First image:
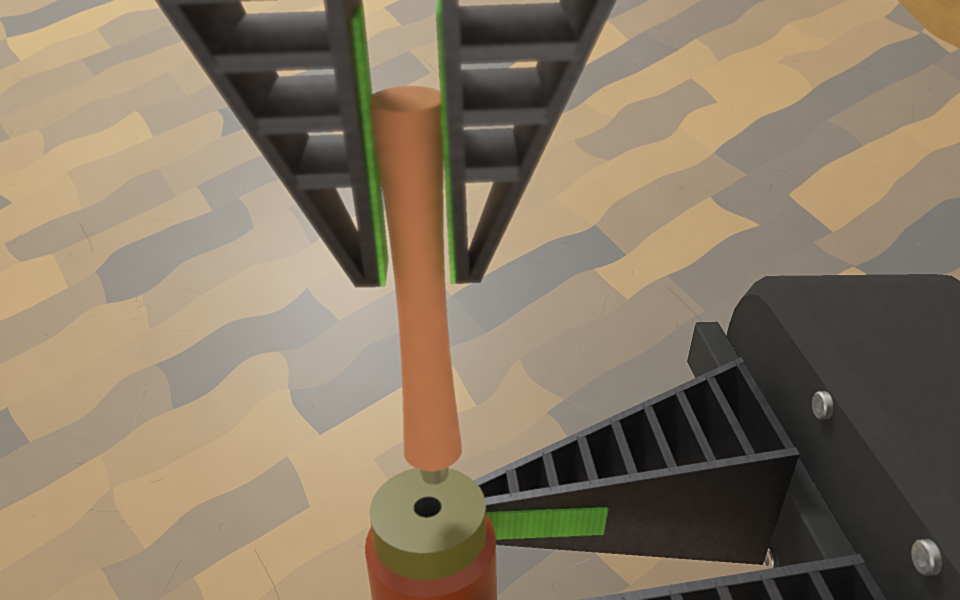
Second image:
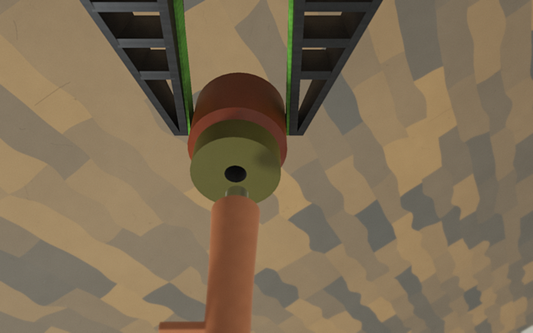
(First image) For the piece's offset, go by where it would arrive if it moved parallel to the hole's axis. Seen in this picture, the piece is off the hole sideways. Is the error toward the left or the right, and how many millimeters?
Toward the right, 1.5 mm

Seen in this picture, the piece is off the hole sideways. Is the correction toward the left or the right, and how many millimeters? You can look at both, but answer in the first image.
Toward the left, 1.5 mm

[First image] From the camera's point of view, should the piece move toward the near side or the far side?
Toward the far side.

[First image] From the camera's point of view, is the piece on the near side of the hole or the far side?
The near side.

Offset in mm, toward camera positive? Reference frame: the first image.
0.7 mm
